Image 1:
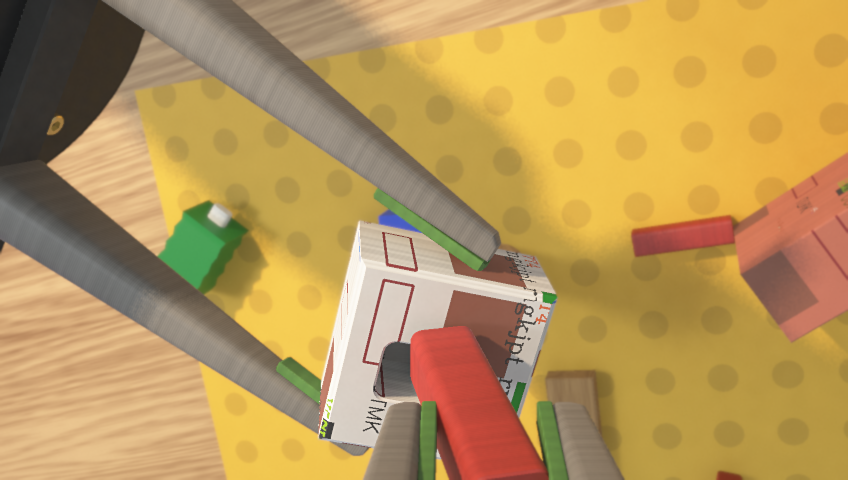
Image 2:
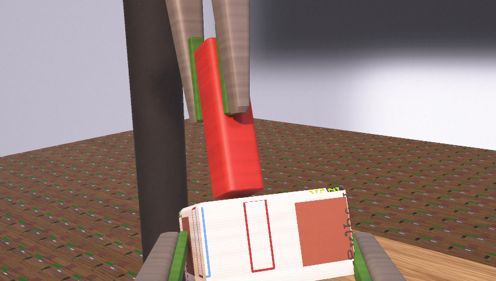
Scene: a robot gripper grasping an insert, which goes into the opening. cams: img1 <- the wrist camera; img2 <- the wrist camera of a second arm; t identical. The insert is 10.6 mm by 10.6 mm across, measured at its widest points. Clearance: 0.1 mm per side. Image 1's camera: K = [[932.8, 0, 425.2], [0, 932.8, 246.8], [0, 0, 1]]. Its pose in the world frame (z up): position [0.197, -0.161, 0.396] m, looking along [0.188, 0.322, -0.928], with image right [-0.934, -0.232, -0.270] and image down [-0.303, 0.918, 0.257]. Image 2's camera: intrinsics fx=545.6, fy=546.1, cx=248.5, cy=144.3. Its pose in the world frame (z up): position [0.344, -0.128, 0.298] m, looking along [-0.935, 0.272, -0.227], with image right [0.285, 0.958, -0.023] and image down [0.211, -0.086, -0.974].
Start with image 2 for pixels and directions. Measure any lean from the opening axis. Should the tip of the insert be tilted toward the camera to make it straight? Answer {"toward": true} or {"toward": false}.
{"toward": false}

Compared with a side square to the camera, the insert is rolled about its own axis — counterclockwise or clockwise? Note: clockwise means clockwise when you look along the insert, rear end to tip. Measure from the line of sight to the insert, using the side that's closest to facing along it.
counterclockwise

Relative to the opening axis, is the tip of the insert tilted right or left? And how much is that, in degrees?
right, 1.4 degrees

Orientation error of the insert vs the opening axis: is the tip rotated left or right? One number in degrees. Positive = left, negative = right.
-1.4

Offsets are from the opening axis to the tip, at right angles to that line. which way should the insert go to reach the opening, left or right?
right

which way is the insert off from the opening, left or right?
left

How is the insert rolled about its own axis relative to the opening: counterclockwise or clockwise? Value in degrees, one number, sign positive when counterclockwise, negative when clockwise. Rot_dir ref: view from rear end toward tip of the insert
14.6

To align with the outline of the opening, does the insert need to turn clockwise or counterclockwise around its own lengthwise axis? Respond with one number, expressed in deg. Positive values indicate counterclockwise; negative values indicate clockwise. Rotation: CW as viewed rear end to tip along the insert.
-14.6

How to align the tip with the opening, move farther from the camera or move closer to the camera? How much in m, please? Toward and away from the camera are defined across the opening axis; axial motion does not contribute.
closer, 0.002 m

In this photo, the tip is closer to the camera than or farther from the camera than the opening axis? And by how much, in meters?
farther, 0.002 m
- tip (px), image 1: (441, 355)
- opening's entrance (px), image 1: (411, 375)
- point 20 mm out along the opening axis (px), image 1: (420, 438)
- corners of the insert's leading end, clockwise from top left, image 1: (409, 330), (472, 323), (471, 379), (410, 386)
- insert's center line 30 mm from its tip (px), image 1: (489, 460)
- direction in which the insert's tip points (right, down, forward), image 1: [-0.21, -0.38, 0.90]
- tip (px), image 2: (238, 194)
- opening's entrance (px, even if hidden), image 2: (264, 196)
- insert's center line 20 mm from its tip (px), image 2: (227, 118)
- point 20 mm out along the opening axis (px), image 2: (253, 117)
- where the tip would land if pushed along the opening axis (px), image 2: (239, 200)
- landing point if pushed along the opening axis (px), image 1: (440, 351)

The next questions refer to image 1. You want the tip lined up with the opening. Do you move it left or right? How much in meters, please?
left, 0.006 m

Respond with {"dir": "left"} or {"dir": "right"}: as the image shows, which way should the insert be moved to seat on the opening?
{"dir": "left"}
